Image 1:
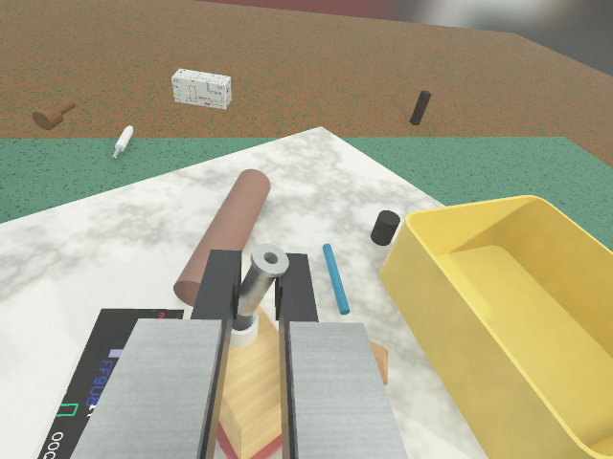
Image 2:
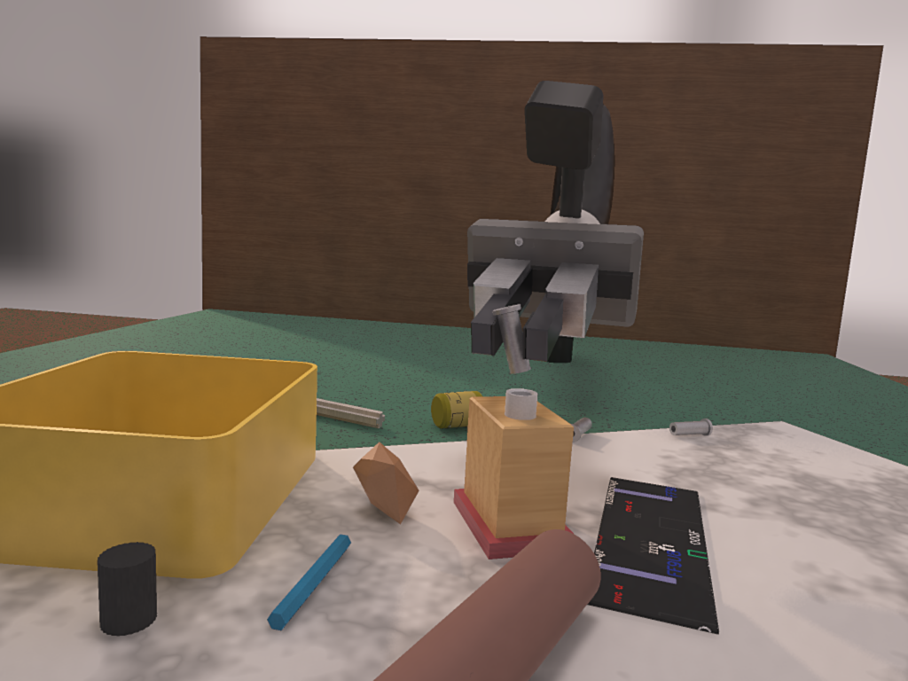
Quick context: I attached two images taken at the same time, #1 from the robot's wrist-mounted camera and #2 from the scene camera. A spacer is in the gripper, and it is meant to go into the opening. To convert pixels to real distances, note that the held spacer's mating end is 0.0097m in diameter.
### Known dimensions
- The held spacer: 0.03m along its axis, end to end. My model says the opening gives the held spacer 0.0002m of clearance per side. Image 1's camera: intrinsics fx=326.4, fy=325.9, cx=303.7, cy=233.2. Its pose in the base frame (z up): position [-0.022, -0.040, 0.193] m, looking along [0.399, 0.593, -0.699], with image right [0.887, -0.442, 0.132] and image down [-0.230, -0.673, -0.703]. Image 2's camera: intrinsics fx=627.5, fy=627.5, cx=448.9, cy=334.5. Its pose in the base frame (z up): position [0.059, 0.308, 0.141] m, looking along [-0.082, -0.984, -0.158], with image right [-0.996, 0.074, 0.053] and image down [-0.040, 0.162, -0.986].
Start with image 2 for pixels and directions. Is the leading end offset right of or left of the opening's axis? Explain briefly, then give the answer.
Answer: Leading end at (520, 371), opening at (521, 392)
Gap along the axis ≈ 10.0 mm
Pushed straight in, it lands at (518, 392)
Its miss has a component of 3.0 px left
Scale that way ≈ 2.17 px/mm
Offset = 3.0 / 2.17 = 1.4 mm
So: left
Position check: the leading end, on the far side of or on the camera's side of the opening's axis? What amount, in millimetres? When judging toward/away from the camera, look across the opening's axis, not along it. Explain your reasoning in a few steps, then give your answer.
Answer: Image 2: leading end at (520, 371), opening at (521, 392)
Image 1: leading end at (244, 305), opening at (240, 318)
Let g be the gap along the axis, d the offset away from image 2's camera, and s the offset to the right in image 2
s ≈ -1.4 mm
In image 2 it looks 9.8 mm out along the axis: 0.97 g + 0.24 d = 9.8
In image 1 it looks 5.1 mm out along the axis: 0.5 g - 0.86 d - 0.1 s = 5.1
Solving: g = 10.1 mm, d = 0.1 mm
So: far side, 0.1 mm
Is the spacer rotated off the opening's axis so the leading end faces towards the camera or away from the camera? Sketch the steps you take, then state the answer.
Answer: If it were straight, the spacer would be seen about 78° from end-on
It's seen about 81° from end-on
Its rear end leans 81 - 78 = 3° away from the camera, so its leading end points towards the camera
So: towards
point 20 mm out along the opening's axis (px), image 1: (240, 290)
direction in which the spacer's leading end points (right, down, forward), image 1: [-0.41, 0.67, 0.62]
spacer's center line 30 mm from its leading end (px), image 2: (506, 307)
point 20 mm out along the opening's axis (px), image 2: (525, 350)
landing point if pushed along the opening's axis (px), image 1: (244, 318)
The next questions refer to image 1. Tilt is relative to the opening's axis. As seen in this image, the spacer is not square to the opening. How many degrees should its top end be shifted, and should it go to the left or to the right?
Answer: 17 degrees, to the left
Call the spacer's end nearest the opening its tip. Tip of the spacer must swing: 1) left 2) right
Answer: 2
